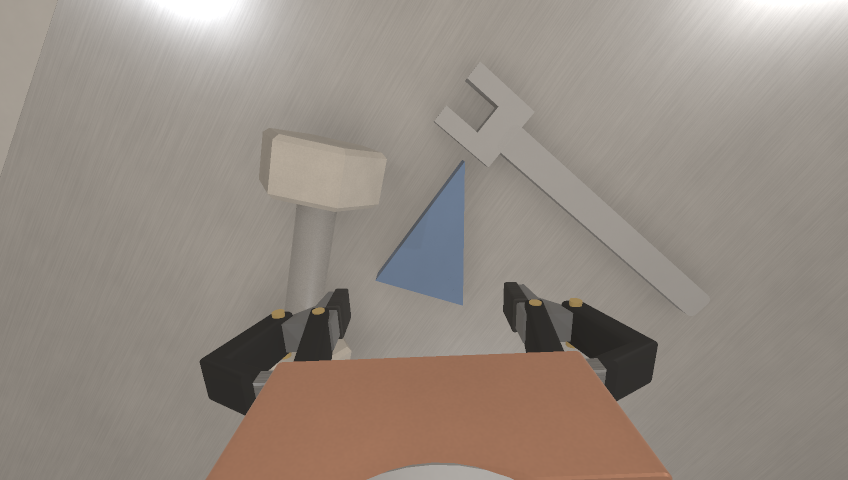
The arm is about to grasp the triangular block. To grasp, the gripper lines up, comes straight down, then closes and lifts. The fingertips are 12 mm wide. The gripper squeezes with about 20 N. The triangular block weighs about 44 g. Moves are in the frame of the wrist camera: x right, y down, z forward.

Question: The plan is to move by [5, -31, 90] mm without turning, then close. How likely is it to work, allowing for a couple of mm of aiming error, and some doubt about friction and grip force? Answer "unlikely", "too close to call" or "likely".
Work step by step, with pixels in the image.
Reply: Open fingertips: [383, 235] and [481, 231]
Their height above the table: 8 mm
Way in: clear.
The fingers overlap it by 8 mm from their tips.
Width at the pads: 41 mm
Once gripped, the pads press on it about 20° from head-on.
Weight: about 44 g
Center of mass: [433, 249], 12 mm horizontally from the middle of where it's gripped
The pads can hold that.
Answer: likely

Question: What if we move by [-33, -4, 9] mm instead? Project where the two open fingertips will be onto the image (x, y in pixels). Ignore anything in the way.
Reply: [283, 290] and [427, 284]

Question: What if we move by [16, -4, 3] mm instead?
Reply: [387, 293] and [537, 287]

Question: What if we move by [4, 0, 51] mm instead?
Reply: [374, 287] and [489, 283]

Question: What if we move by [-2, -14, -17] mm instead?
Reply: [336, 275] and [508, 268]

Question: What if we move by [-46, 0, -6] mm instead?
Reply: [238, 305] and [397, 299]

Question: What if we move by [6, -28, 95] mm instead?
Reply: [386, 239] and [482, 236]

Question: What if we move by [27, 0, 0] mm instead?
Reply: [410, 303] and [563, 297]
